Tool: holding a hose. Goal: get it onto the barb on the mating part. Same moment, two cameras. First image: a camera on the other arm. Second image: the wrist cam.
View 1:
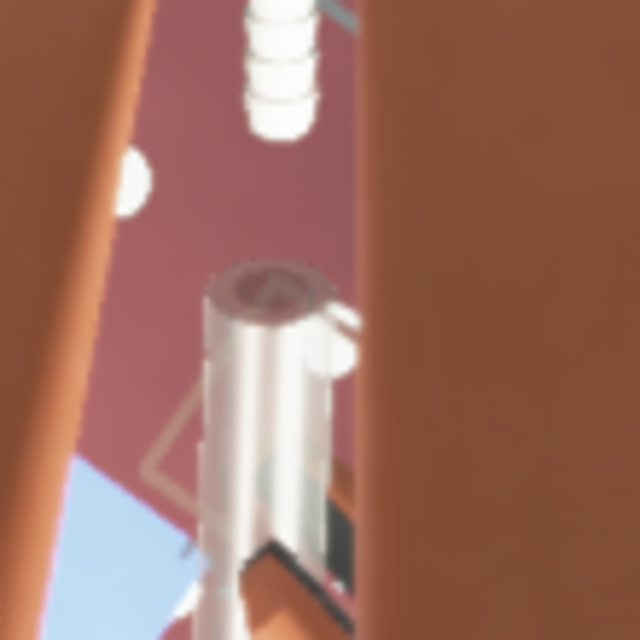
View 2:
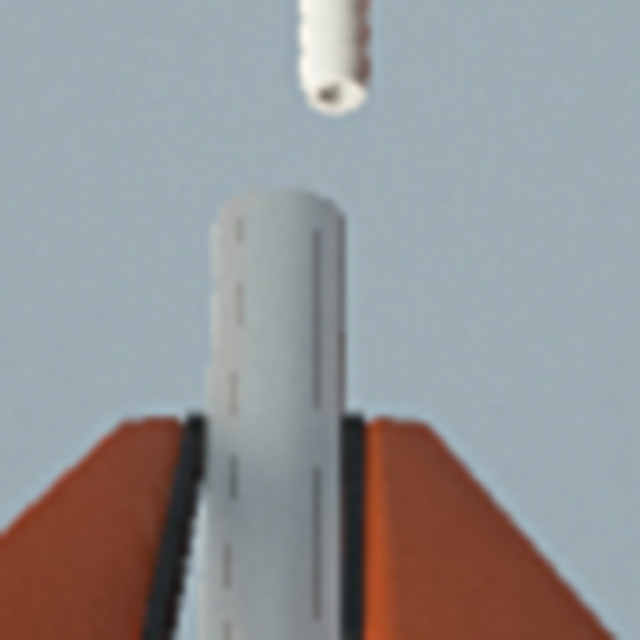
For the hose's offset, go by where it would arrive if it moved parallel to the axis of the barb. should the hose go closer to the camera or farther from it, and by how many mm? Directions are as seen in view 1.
farther from the camera, 4 mm
